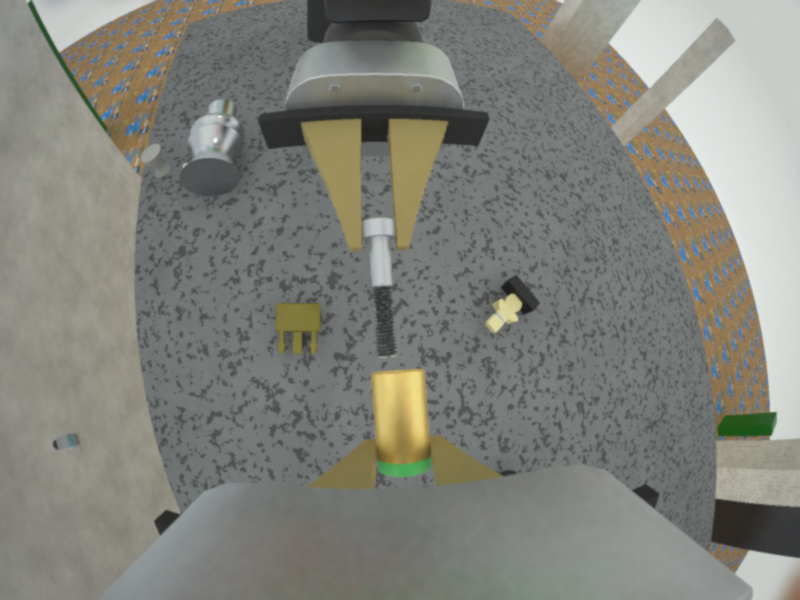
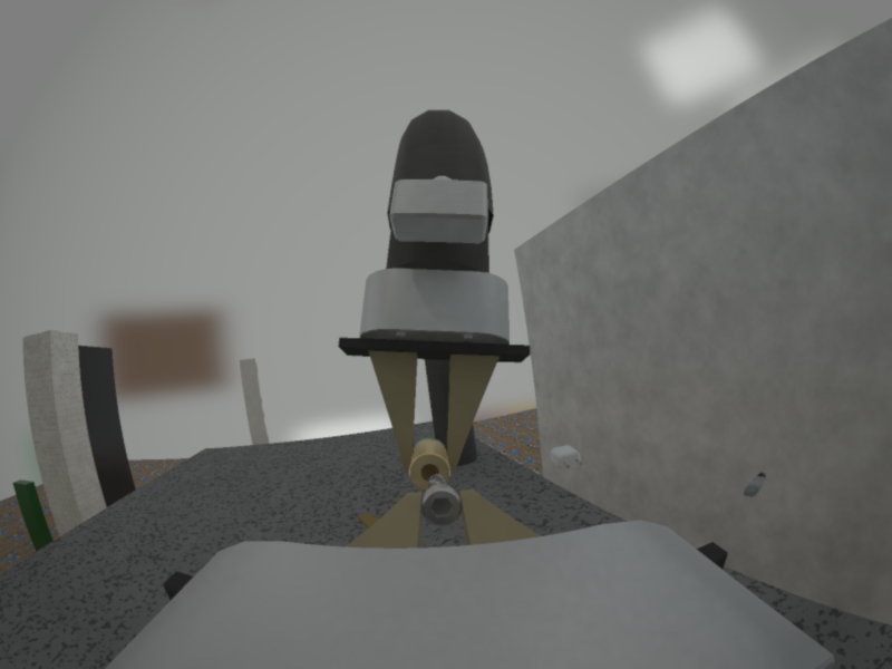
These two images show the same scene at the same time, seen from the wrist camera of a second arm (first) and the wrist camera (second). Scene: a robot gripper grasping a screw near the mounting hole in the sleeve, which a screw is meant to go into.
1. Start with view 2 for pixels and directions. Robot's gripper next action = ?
Swing the screw's rear end 9 degrees farther from the camera, pivoting on its tip. Move the screw 3 mm left and 3 mm closer to the camera. Then guide it straight in.
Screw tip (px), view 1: (387,356)
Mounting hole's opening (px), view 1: (397,371)
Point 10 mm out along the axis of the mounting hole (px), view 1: (395,342)
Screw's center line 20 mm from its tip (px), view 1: (383,299)
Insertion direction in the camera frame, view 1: [0.07, 0.98, -0.19]
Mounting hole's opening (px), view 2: (429,472)
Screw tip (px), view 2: (437,482)
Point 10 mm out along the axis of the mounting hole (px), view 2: (429,479)
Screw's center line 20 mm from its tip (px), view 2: (438,490)
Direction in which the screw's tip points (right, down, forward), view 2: [-0.05, 0.26, 0.96]
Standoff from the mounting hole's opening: 5 mm
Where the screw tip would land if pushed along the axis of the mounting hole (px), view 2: (437,479)
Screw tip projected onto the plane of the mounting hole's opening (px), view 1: (388,371)
